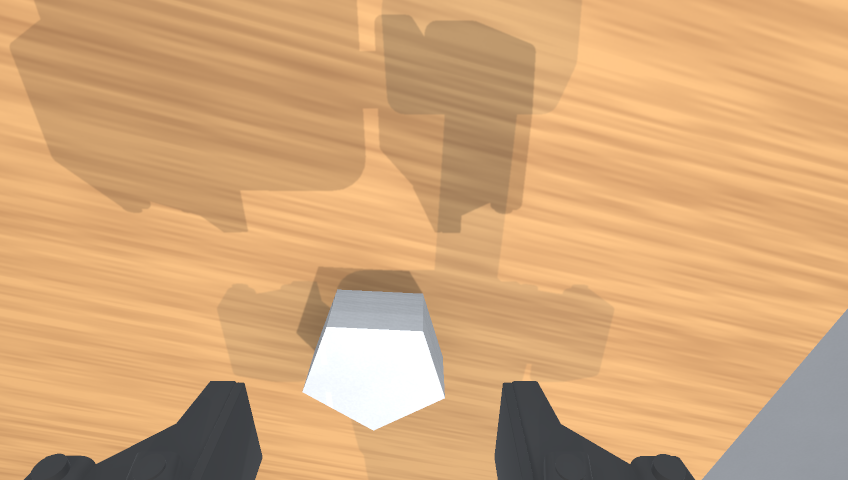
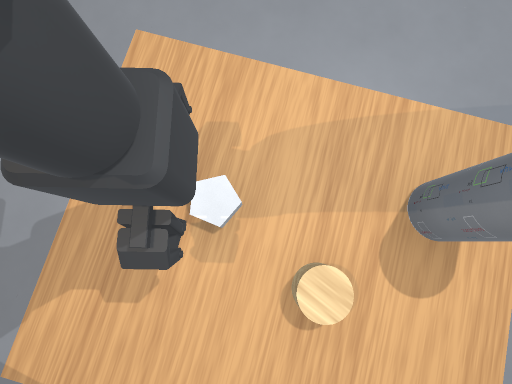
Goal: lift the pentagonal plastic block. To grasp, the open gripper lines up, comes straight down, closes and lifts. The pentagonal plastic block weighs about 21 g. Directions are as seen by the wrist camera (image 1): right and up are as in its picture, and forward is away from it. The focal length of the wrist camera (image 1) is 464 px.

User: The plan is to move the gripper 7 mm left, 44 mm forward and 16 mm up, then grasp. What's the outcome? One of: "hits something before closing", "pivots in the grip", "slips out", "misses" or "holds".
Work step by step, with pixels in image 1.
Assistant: Open fingertips: (286, 310) and (452, 310)
Their height above the table: 8 mm
Way in: clear.
The fingers overlap it by 10 mm from their tips.
Width at the pads: 34 mm
Once gripped, the pads press on it about 20° from head-on.
Weight: about 21 g
Center of mass: (376, 356), 14 mm horizontally from the middle of where it's gripped
The pads can hold that.
Answer: holds

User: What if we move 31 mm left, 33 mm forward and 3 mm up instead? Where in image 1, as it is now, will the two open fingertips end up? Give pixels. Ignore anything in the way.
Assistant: (186, 362) and (367, 362)

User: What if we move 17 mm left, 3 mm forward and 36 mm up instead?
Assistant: (181, 245) and (417, 245)
